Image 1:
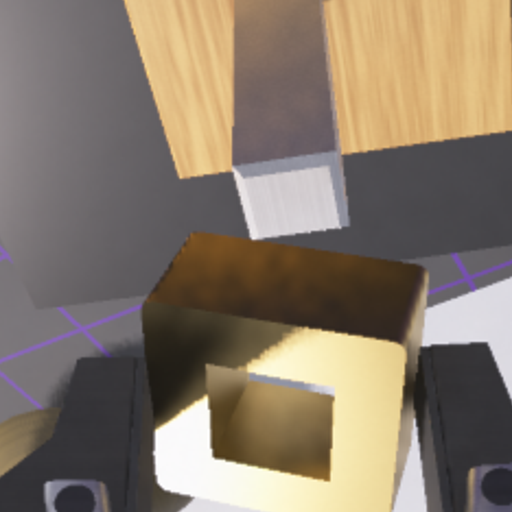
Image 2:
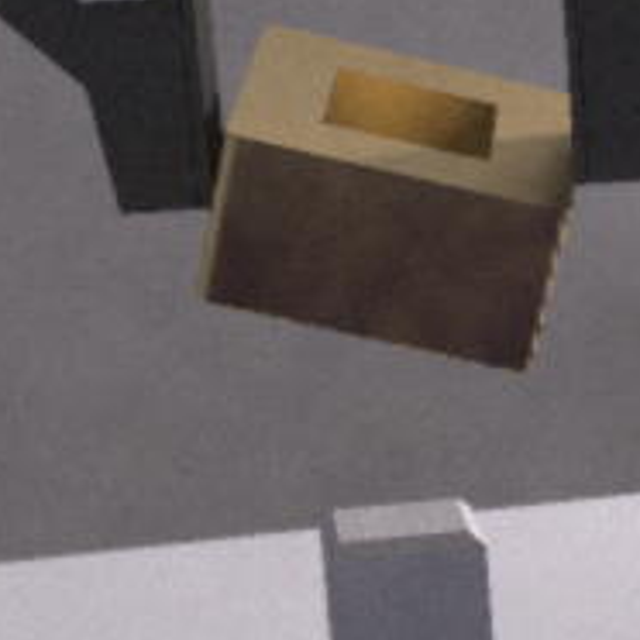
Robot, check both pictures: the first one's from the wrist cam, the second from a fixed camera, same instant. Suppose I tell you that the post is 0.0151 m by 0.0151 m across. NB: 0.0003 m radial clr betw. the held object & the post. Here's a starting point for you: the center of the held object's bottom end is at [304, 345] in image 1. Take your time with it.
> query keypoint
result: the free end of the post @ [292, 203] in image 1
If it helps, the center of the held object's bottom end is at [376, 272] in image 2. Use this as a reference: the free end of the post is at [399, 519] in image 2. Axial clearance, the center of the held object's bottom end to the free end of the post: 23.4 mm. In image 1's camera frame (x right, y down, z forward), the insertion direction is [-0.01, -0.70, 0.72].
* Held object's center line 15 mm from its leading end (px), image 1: [273, 417]
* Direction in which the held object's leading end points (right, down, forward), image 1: [0.29, -0.51, 0.81]
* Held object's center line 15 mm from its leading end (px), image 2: [409, 128]
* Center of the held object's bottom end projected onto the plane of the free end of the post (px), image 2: [395, 508]
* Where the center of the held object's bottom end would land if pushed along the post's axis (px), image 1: [297, 224]
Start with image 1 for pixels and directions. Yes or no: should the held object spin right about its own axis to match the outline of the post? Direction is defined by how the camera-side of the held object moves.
No
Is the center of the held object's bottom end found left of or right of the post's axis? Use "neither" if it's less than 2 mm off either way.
neither
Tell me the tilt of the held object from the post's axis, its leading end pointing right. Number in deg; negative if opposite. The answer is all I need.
17
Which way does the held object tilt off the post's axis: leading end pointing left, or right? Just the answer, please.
Right
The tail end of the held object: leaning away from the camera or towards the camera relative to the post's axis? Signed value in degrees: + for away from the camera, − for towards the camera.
-14
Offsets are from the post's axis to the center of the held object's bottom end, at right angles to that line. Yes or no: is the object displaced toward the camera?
No
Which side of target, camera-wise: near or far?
Far.
